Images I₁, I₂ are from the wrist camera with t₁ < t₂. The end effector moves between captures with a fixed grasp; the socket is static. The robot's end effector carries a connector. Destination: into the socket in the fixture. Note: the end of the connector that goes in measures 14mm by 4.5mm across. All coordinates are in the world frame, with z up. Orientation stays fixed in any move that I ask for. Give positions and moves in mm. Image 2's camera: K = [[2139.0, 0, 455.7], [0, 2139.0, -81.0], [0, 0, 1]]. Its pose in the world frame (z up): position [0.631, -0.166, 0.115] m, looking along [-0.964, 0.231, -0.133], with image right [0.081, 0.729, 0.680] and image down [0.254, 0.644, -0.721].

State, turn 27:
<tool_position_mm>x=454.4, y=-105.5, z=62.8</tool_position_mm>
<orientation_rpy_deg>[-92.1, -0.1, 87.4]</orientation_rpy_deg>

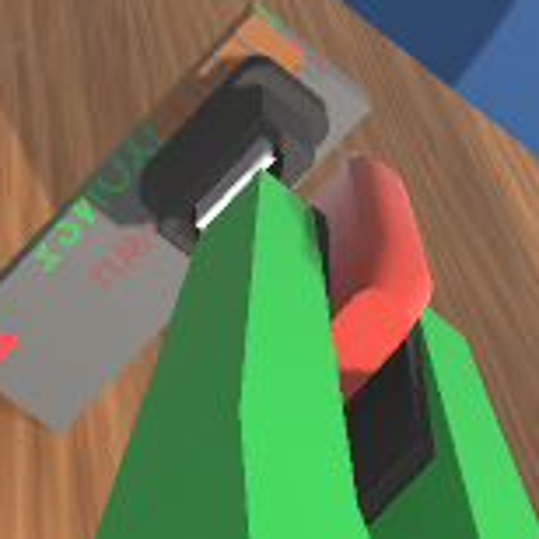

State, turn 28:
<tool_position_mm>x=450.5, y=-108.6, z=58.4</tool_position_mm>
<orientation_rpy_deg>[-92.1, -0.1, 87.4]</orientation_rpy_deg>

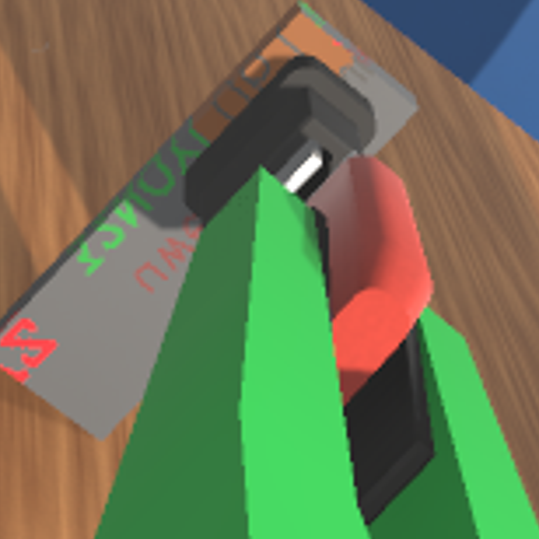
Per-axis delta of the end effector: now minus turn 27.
x=-3.9, y=-3.1, z=-4.4
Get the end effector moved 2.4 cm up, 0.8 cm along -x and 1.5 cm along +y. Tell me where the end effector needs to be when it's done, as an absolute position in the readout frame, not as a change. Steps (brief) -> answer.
Now at x=450.5, y=-108.6, z=58.4
Move by x=-8.0, y=15.0, z=24.0
x: 450.5 - 8.0 = 442.5
y: -108.6 + 15.0 = -93.6
z: 58.4 + 24.0 = 82.4
Answer: x=442.5, y=-93.6, z=82.4
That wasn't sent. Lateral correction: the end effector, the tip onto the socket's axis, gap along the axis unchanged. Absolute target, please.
x=450.6, y=-110.2, z=54.4
